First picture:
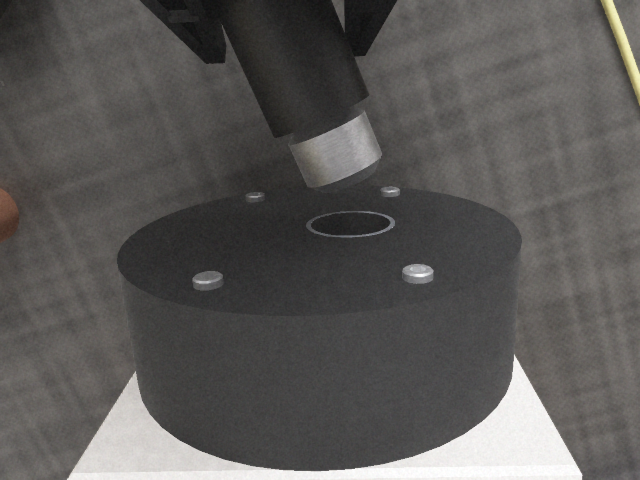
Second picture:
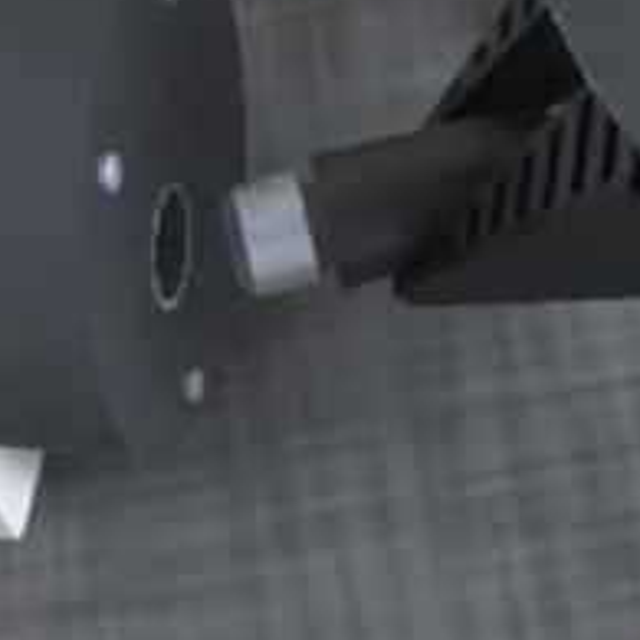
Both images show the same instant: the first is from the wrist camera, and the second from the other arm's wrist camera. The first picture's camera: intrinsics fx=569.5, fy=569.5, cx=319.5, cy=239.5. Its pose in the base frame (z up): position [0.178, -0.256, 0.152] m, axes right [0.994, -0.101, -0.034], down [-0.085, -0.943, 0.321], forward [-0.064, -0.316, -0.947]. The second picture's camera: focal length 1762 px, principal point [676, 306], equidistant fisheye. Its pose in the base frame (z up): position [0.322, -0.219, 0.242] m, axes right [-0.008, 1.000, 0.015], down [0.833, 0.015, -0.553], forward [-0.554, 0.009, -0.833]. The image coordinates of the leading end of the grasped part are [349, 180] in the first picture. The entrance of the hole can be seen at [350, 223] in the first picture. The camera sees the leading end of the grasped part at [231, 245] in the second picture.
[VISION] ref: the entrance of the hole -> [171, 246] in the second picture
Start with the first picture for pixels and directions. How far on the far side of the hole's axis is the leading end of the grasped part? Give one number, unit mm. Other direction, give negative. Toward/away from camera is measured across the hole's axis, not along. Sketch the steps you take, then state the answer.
The first picture: tip at [349, 180], hole at [350, 223]
The second picture: tip at [231, 245], hole at [171, 246]
Let g be the gap along the axis, d the offset away from the first picture's camera, and s the offset to the right in the first picture
s ≈ 0.0 mm
In the first picture it looks 8.7 mm out along the axis: 0.96 g + 0.29 d = 8.7
In the second picture it looks -0.5 mm across the axis (down is positive): 0.57 d + 0.82 s = -0.5
Solving: g = 9.3 mm, d = -0.9 mm
Final answer: -0.9
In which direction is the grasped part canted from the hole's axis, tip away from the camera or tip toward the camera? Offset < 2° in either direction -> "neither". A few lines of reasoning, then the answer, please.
If it were straight, the grasped part would be seen about 77° from end-on
It's seen about 78° from end-on
Its rear end leans 78 - 77 = 1° away from the camera, so its tip points toward the camera
Final answer: neither
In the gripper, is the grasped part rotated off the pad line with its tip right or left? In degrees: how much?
Right, 21°
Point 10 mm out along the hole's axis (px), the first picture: [348, 176]
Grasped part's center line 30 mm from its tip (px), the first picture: [286, 36]
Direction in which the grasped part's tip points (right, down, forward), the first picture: [0.40, 0.87, 0.27]
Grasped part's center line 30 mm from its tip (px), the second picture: [430, 197]
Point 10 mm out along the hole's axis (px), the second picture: [236, 249]
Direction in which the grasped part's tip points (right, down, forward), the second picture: [-0.95, 0.24, -0.19]
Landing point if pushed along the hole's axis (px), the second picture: [170, 242]
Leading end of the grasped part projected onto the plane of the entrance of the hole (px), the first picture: [350, 224]
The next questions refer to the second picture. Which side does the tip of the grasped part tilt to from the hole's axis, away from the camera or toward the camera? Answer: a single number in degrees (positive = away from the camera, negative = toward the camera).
-13
